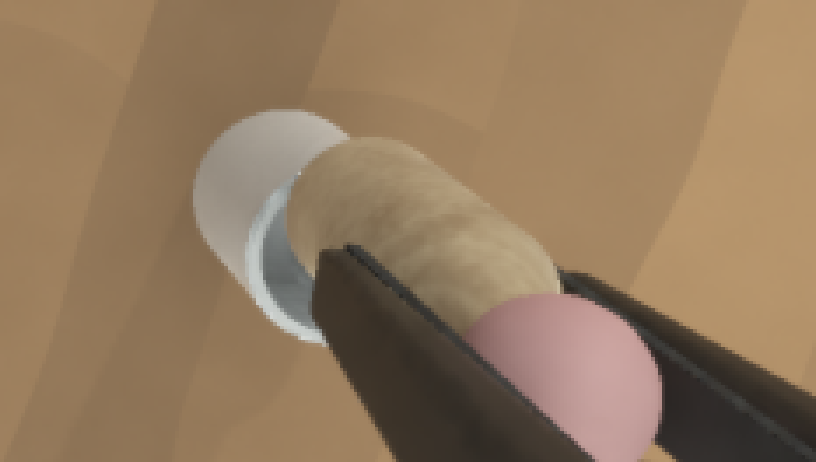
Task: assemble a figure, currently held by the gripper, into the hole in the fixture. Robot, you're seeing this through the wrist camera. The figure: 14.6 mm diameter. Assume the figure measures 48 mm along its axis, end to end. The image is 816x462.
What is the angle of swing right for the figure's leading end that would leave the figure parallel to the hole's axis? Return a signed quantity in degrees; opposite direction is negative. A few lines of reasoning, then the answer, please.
Leading end at [365, 213]
30 mm back along its center line: [492, 331]
If it were straight, that would be at [504, 332]
The difference has a component of 12.7 px left
At about 13.45 px/mm, that's 12.7 / 13.45 = 0.9 mm
Its back end leans asin(0.9 / 30) = 2° that way, so its leading end points right
So: -2
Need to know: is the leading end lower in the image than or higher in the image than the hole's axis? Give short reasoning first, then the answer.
Leading end at [365, 213], hole at [344, 254]
Gap along the axis ≈ 3.7 mm
Pushed straight in, it lands at [351, 201]
Its miss has a component of 53.7 px up in the image
Scale that way ≈ 10.31 px/mm
Offset = 53.7 / 10.31 = 5.2 mm
So: higher
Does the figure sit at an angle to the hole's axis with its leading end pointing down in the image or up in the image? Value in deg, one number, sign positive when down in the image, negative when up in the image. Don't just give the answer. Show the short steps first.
Leading end at [365, 213]
30 mm back along its center line: [492, 331]
If it were straight, that would be at [504, 332]
The difference has a component of 0.9 px up in the image
At about 12.78 px/mm, that's 0.9 / 12.78 = 0.1 mm
Its back end leans asin(0.1 / 30) = 0° that way
So: 0
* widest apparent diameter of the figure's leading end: 153 px
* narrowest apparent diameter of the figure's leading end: 141 px
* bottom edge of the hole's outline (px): [338, 333]
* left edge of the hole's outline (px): [260, 254]
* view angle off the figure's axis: 24°
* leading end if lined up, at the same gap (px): [357, 267]
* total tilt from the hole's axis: 2°
